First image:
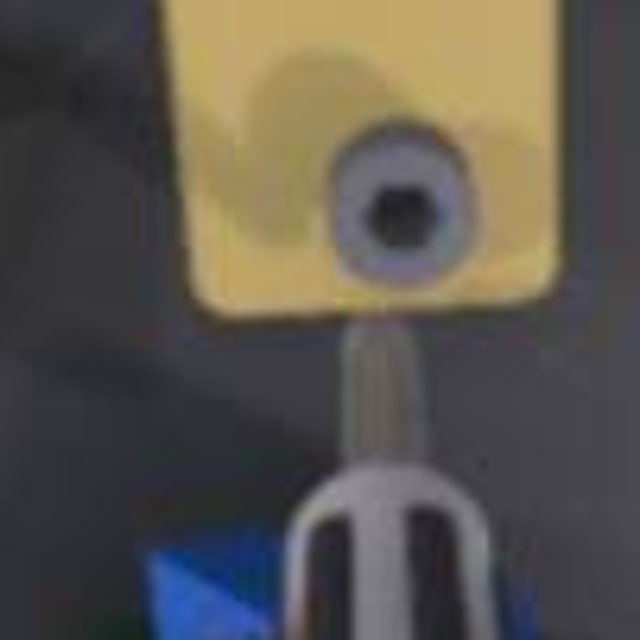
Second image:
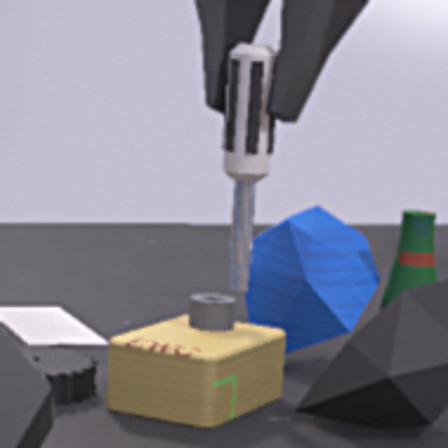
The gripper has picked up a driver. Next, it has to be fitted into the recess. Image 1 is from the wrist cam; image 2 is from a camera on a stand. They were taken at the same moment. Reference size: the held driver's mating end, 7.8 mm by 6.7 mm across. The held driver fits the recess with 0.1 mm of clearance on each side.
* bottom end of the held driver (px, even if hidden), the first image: (377, 337)
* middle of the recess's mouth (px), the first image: (403, 219)
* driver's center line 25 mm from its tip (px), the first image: (383, 448)
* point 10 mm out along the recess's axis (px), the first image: (406, 254)
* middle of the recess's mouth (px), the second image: (213, 298)
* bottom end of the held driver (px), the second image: (237, 290)
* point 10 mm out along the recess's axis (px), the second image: (215, 270)
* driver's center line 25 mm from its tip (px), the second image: (242, 222)
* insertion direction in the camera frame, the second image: [-0.07, 0.97, 0.23]
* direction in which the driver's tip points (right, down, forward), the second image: [-0.07, 0.97, 0.23]
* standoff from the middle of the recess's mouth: 1.6 mm
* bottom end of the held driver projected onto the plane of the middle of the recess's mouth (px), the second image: (237, 295)
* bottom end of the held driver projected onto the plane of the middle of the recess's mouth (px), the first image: (377, 331)

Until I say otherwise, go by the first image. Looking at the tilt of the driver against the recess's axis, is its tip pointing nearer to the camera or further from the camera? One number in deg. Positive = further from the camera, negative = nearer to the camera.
0

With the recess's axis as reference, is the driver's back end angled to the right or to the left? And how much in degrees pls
0°

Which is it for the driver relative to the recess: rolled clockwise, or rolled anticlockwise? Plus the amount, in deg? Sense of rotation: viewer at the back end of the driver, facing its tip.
3° clockwise

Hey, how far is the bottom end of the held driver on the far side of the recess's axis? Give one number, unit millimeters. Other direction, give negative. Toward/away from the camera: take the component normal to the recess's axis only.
12.7
